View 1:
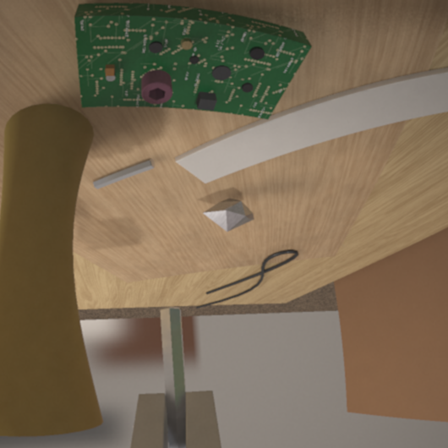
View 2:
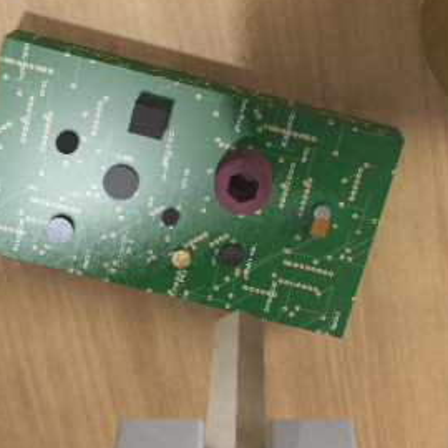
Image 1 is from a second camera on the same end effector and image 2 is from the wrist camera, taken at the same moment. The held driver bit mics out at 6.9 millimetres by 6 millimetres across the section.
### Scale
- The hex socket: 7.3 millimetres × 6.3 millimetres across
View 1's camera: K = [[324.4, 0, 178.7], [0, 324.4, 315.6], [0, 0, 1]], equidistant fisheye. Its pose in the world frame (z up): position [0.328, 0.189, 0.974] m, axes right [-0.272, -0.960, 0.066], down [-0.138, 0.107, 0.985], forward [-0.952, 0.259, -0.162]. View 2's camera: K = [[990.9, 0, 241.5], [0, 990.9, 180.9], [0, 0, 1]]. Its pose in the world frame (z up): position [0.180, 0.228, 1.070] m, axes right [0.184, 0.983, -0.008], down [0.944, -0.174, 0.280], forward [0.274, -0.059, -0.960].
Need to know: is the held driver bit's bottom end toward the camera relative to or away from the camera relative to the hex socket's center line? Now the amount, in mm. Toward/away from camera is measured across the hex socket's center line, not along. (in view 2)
toward, 7 mm
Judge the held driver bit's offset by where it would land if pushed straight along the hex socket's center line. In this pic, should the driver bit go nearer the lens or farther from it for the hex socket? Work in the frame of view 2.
Farther
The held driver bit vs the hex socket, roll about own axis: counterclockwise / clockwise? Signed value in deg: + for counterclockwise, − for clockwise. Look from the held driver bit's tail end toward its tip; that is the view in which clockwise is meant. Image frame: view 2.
14.7
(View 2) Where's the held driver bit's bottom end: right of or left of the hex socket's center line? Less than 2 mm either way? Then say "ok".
ok
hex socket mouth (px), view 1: (157, 94)
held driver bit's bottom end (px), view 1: (170, 308)
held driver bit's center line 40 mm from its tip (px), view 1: (179, 437)
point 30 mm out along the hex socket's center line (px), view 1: (159, 148)
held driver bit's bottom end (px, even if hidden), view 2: (239, 333)
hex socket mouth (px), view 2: (242, 187)
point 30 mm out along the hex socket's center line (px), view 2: (241, 234)
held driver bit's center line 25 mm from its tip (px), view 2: (236, 437)
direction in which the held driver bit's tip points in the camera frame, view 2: [0.01, -0.28, 0.96]
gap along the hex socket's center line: 87 mm
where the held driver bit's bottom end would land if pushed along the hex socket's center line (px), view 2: (243, 157)
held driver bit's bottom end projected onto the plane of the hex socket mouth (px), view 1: (158, 105)
